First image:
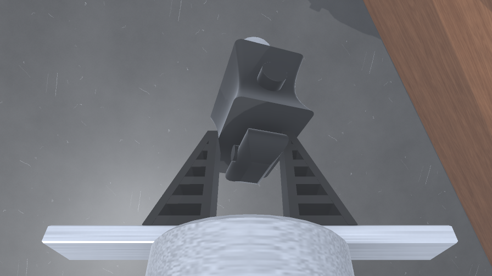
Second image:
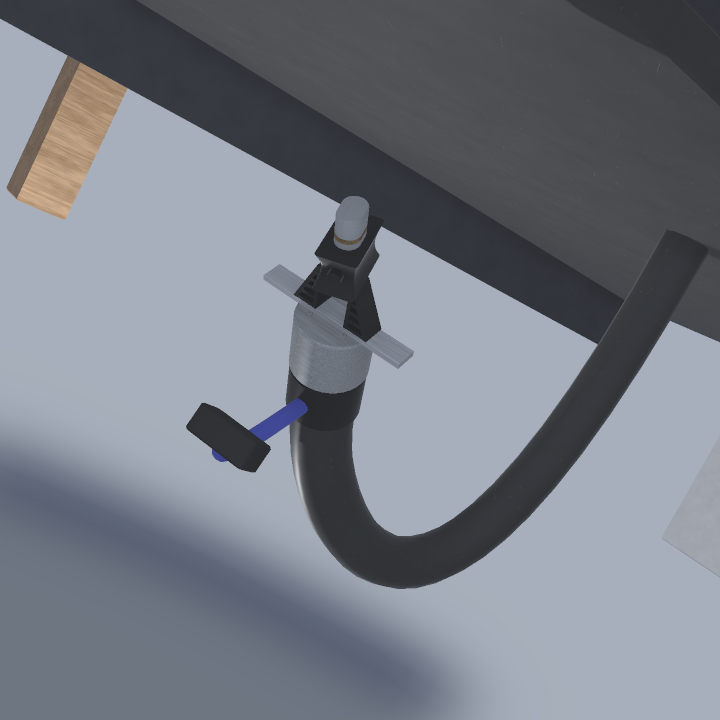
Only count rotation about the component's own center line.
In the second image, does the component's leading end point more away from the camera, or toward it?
Toward
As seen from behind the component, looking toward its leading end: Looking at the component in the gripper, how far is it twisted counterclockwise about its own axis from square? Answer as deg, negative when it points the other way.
-17.6
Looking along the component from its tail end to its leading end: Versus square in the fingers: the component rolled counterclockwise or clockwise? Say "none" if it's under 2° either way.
Clockwise
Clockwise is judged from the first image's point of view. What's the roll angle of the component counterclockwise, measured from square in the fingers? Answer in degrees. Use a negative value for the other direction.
-17.6
